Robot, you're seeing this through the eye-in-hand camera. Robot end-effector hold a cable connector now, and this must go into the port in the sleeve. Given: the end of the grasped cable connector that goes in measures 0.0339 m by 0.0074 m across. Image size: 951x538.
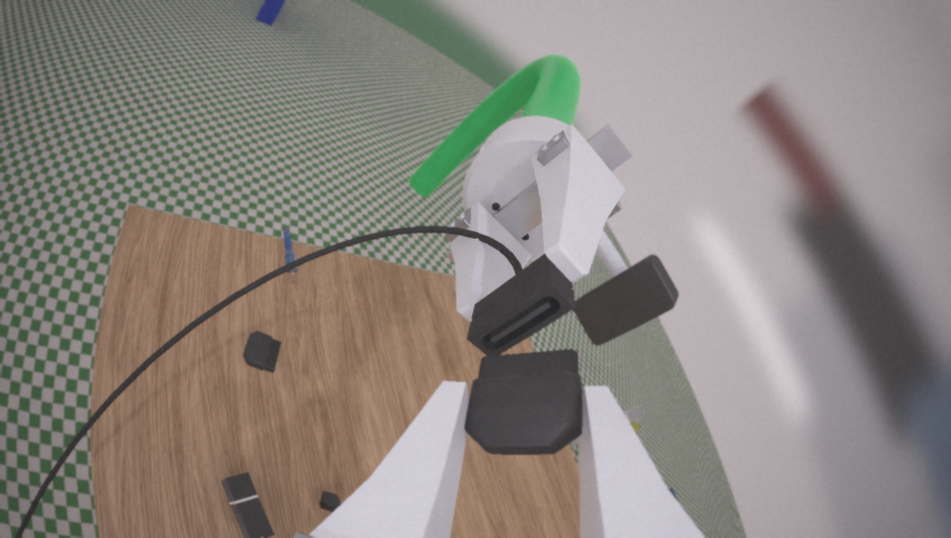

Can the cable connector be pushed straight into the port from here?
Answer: No. Swing the cable connector's back end 12° toward the camera, pivoting on its leading end. Twist it 27° counterclockwise, as seen from its back end. Shift the cable connector 4 mm left and 5 mm toward the camera. Then guide it straight in.
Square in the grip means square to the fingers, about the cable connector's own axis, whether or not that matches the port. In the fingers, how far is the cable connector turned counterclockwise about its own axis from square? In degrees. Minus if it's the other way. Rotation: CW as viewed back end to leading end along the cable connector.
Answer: 15
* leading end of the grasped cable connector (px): [528, 358]
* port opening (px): [518, 325]
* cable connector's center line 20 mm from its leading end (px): [524, 411]
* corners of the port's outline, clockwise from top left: [477, 340], [549, 293], [564, 307], [491, 352]
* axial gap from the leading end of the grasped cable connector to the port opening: 12 mm
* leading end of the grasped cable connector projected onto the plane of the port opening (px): [529, 335]
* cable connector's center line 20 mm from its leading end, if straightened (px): [526, 404]
